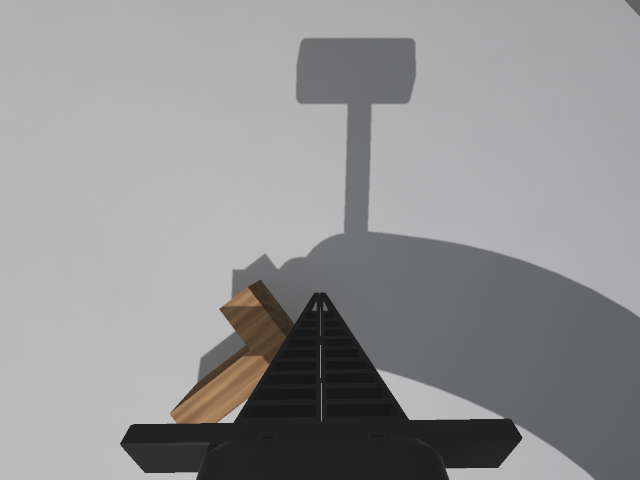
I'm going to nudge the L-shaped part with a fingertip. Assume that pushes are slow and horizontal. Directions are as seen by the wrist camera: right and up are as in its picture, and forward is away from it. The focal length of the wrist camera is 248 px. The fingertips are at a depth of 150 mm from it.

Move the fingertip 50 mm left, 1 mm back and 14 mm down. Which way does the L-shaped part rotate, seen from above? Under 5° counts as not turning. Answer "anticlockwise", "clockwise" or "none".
anticlockwise

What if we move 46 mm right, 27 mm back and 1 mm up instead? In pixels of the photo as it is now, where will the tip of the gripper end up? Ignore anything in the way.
[411, 305]

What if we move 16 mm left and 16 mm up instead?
[292, 268]

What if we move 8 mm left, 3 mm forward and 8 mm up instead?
[307, 281]
